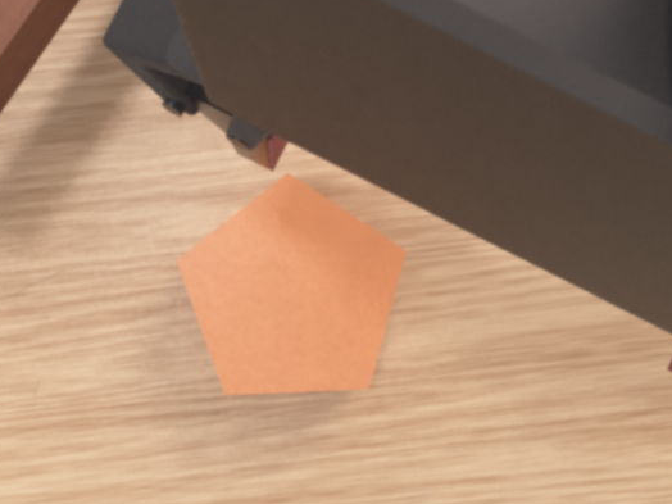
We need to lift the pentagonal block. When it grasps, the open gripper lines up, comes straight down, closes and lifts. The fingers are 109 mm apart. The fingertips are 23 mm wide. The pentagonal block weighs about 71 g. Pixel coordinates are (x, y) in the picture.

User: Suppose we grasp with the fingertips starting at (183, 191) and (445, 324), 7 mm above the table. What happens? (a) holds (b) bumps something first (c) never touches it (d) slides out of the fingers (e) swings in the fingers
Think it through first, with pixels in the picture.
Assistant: Way in: clear.
The fingers overlap it by 11 mm from their tips.
Width at the pads: 69 mm
Once gripped, the pads press on it about 20° from head-on.
Weight: about 71 g
Center of mass: (292, 293), 15 mm horizontally from the middle of where it's gripped
The pads can hold that.
Answer: a
